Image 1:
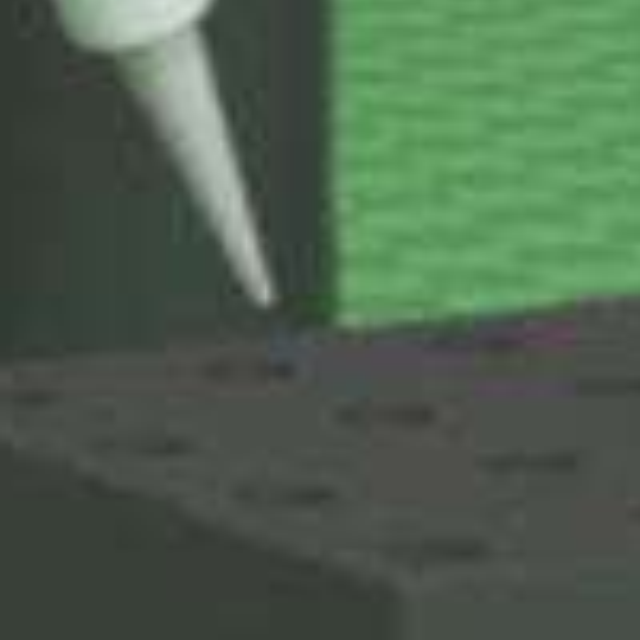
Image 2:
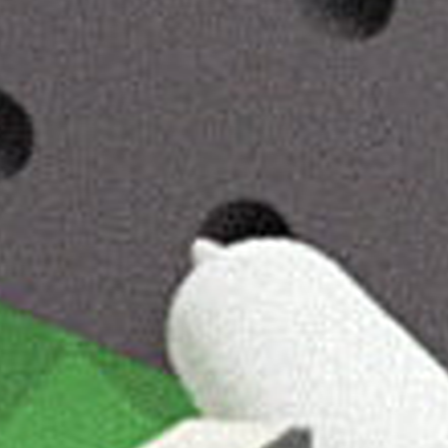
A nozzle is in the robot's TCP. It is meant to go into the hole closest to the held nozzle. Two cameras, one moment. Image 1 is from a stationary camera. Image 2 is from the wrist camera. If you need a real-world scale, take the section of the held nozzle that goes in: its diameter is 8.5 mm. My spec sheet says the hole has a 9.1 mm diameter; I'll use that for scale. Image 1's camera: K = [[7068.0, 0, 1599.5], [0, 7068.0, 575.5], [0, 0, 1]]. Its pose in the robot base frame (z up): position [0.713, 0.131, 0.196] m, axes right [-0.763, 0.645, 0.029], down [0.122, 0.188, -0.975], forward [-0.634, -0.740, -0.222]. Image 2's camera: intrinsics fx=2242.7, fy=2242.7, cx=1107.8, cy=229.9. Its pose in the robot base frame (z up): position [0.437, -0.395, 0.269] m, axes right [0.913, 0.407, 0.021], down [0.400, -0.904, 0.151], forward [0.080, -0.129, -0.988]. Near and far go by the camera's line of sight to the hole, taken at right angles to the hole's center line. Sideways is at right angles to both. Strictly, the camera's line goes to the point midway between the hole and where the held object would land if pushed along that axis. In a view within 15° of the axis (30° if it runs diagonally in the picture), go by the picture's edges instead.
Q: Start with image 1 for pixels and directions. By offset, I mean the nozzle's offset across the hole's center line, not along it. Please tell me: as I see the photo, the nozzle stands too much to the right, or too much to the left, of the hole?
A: Too much to the right
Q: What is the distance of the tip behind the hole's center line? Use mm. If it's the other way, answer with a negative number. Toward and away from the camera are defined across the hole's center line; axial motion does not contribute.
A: +0.8
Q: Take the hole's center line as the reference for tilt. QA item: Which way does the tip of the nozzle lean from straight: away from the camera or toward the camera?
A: The tip leans 22° away from the camera.
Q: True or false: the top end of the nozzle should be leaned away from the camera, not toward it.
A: True
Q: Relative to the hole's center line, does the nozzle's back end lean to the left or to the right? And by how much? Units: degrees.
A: 18° left
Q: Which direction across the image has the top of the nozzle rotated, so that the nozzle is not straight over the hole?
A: Left
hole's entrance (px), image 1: (247, 370)
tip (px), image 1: (262, 299)
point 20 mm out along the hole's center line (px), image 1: (244, 163)
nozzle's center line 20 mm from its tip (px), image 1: (191, 129)
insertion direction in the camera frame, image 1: [-0.03, 0.97, 0.22]
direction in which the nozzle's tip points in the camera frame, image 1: [0.22, 0.78, 0.59]
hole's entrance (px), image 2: (246, 245)
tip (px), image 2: (202, 249)
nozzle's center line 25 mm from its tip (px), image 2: (246, 306)
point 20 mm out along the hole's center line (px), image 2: (161, 283)
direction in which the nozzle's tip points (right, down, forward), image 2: [-0.49, -0.17, 0.85]
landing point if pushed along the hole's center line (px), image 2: (229, 238)
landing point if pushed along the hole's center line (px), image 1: (263, 368)
